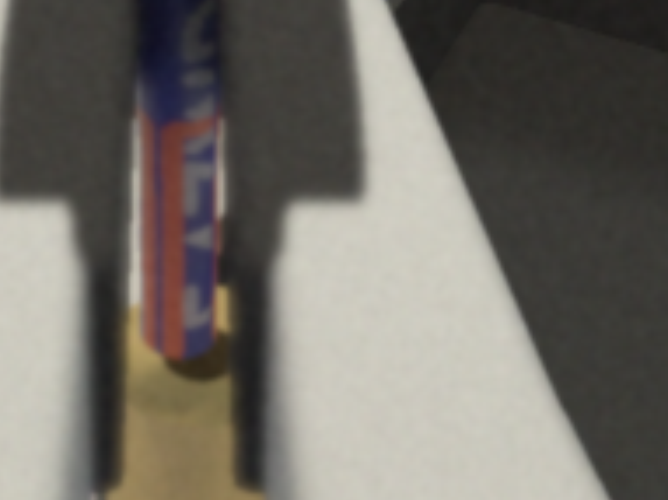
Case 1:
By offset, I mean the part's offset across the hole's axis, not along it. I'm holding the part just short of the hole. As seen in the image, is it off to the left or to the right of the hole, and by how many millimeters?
To the left, 2 mm
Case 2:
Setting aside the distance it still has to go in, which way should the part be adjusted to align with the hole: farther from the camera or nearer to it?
Farther
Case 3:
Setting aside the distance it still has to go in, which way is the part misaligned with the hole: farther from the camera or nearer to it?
Nearer
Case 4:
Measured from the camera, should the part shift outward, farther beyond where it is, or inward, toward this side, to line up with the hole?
Outward
